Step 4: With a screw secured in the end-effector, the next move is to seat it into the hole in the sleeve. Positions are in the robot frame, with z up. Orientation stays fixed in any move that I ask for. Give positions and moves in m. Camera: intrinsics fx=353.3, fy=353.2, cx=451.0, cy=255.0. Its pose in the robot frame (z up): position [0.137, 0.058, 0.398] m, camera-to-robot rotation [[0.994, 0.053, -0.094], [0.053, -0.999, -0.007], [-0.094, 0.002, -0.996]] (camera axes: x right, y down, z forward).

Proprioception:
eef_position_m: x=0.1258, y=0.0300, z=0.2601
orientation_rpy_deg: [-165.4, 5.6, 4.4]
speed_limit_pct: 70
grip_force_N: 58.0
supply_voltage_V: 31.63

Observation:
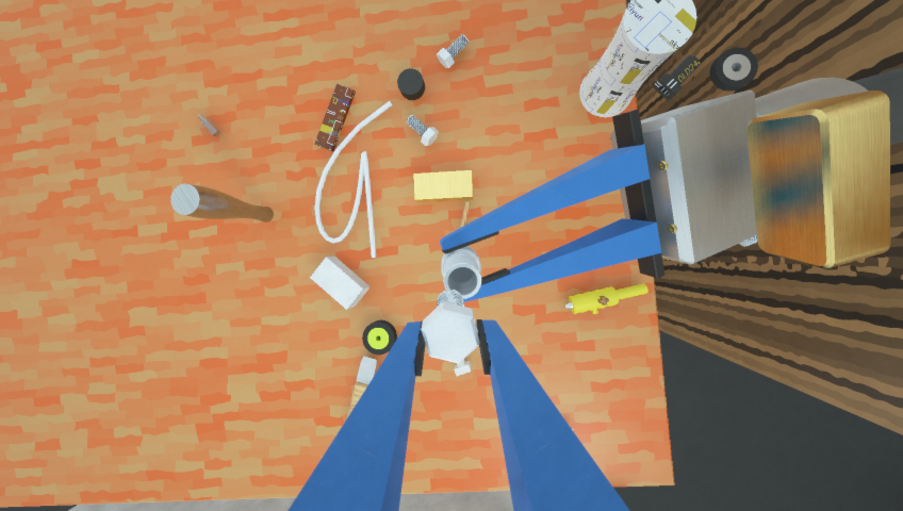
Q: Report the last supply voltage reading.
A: 31.63 V
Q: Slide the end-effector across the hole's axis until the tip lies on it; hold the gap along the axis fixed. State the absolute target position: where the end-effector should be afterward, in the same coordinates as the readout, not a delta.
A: x=0.1311, y=0.0382, z=0.2615
